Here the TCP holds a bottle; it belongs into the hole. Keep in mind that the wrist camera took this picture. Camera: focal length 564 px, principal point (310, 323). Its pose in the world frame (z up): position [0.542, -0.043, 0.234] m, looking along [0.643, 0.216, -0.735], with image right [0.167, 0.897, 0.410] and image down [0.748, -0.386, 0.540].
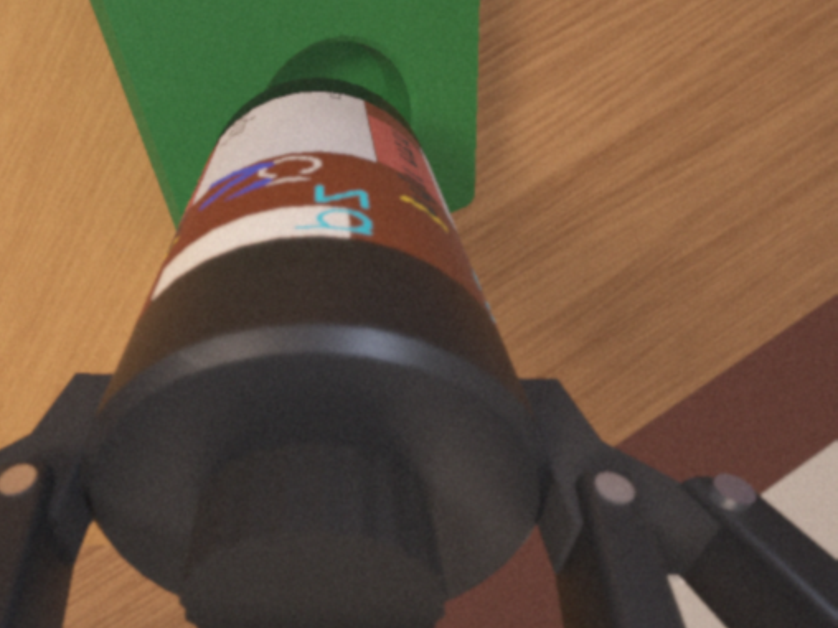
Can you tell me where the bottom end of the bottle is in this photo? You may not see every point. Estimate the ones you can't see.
(317, 190)

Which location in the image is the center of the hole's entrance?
(338, 139)

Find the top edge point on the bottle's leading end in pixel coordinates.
(318, 83)

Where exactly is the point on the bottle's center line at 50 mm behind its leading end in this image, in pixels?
(316, 280)

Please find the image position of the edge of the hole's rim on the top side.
(341, 42)

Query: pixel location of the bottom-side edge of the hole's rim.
(336, 220)

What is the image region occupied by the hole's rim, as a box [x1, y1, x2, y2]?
[255, 43, 413, 221]

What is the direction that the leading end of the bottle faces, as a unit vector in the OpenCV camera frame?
[0.01, -0.59, 0.80]

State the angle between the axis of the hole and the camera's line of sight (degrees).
32°

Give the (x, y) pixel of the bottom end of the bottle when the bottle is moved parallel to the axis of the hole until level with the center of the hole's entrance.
(267, 146)

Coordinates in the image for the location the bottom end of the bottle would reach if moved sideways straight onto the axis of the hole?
(398, 179)

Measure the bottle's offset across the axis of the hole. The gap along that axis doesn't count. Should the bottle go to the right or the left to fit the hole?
It should go to the right.

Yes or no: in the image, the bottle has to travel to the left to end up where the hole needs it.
No

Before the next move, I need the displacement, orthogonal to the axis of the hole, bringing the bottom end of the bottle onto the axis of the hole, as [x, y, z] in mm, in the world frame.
[6.5, 27.3, 0.0]

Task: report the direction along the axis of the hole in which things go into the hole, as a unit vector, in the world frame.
[0.00, 0.00, -1.00]

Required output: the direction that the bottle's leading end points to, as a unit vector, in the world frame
[0.08, 0.42, -0.91]

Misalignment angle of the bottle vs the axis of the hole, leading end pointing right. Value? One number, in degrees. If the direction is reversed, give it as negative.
25

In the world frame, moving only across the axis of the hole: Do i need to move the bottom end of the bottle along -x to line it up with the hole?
no
